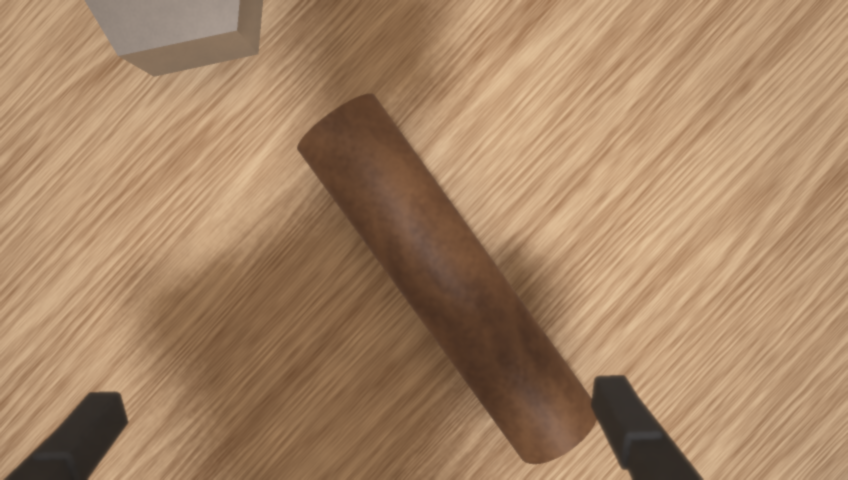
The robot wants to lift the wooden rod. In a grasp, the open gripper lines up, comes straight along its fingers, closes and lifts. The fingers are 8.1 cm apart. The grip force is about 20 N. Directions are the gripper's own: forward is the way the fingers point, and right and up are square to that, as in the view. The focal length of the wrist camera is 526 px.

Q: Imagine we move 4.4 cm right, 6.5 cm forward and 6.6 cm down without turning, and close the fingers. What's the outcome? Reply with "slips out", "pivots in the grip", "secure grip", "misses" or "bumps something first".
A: slips out

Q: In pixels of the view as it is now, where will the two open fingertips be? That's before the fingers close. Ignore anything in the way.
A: (400, 434) and (639, 425)

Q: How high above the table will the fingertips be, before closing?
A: 1.2 cm
